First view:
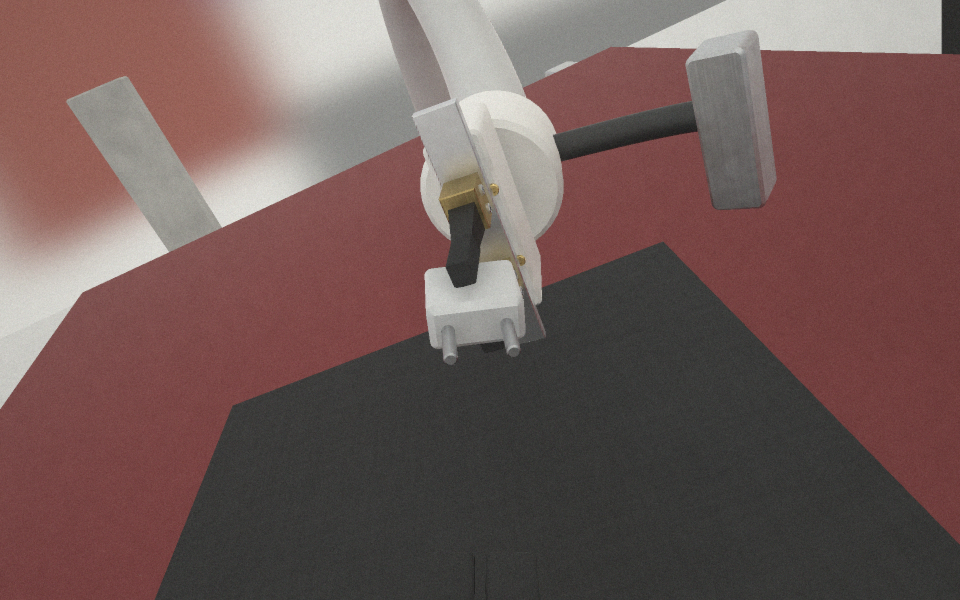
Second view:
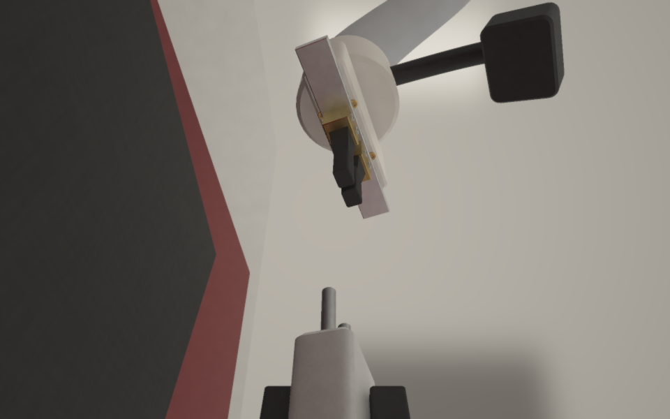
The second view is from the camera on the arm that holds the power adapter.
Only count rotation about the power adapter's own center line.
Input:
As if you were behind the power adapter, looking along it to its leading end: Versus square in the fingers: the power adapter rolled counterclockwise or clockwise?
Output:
counterclockwise
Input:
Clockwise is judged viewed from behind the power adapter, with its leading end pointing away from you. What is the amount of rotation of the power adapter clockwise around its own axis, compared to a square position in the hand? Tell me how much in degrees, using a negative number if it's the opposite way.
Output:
-15.4
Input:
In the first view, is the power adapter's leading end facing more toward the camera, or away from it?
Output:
toward
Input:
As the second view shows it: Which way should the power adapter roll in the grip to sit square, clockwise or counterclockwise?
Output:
clockwise
